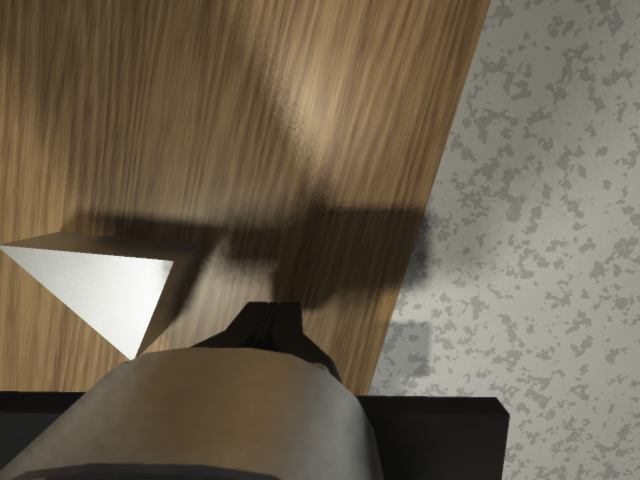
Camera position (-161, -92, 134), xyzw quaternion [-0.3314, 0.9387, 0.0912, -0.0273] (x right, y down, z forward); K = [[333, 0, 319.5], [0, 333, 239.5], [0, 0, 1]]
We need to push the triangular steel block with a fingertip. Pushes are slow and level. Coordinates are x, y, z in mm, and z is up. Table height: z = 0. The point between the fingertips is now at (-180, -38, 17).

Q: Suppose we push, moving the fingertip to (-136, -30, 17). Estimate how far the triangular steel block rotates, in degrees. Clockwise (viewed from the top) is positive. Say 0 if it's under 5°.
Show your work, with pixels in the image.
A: The push goes from (274, 321) to (166, 267).
In the image, it goes mostly left.
The center of mass is at (124, 279). Projected to the push's height, it's at (119, 281).
The push's line passes above the center of mass.
Pushing left, above the center of mass, turns it counterclockwise.
Answer: -28

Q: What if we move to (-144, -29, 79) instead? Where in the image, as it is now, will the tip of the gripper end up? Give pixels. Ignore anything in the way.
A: (42, 389)

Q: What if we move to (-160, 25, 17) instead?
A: (139, 406)

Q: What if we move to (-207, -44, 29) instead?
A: (338, 371)
